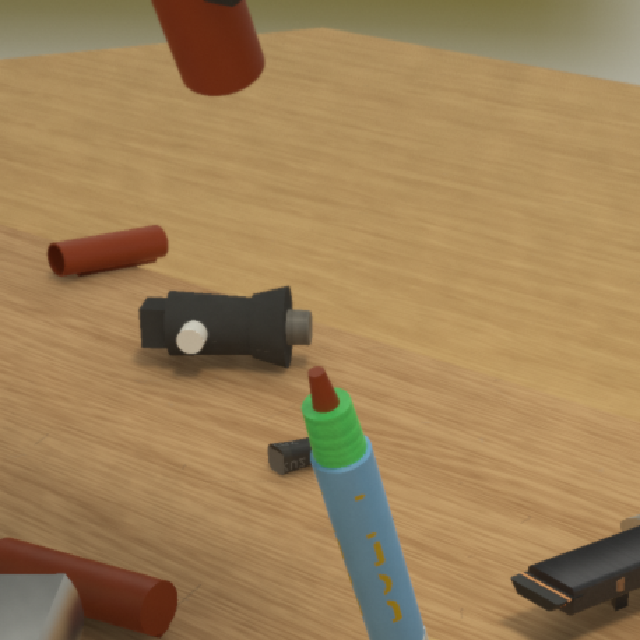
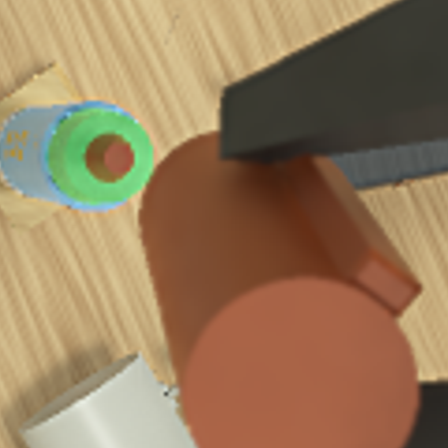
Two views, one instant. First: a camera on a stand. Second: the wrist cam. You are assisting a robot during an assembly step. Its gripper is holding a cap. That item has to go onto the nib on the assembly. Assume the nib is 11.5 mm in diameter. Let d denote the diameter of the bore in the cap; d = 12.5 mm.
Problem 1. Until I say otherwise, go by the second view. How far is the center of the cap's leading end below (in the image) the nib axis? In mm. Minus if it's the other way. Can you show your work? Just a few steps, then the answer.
Leading end at (226,216), nib at (119,158)
Gap along the axis ≈ 70.4 mm
Pushed straight on, it lands at (111,193)
Its miss has a component of 35.2 px down in the image
Scale that way ≈ 9.03 px/mm
Offset = 35.2 / 9.03 = 3.9 mm
So: 3.9

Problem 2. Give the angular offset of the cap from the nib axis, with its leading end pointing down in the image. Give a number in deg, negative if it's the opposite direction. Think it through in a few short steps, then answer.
Leading end at (226,216)
30 mm back along its center line: (266,310)
If it were straight, that would be at (306,232)
The difference has a component of 78.6 px down in the image
At about 14.65 px/mm, that's 78.6 / 14.65 = 5.4 mm
Its tail end leans asin(5.4 / 30) = 10° that way, so its leading end points up in the image
So: -10

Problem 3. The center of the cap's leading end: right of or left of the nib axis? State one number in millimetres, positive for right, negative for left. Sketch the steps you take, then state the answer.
Leading end at (226,216), nib at (119,158)
Gap along the axis ≈ 70.4 mm
Pushed straight on, it lands at (111,193)
Its miss has a component of 8.2 px left
Scale that way ≈ 8.88 px/mm
Offset = 8.2 / 8.88 = 0.9 mm
So: -0.9
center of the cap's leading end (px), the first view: (223,68)
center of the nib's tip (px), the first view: (316,371)
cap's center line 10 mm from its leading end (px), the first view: (206,20)
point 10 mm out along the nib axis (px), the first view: (304,333)
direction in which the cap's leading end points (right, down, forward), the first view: [0.04, 0.55, 0.83]
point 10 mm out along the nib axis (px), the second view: (132,159)
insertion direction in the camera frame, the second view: [-0.11, -0.15, 0.98]
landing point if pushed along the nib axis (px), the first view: (320,383)

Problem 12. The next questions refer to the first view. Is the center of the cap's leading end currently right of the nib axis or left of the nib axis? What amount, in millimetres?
0.1 mm right
